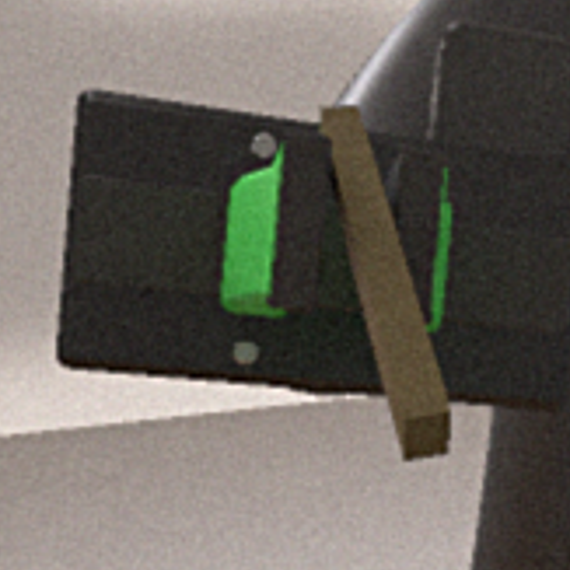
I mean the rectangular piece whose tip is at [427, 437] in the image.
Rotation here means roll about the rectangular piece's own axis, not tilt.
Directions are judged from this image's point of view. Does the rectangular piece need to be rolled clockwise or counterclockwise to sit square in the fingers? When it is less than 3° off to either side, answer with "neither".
clockwise
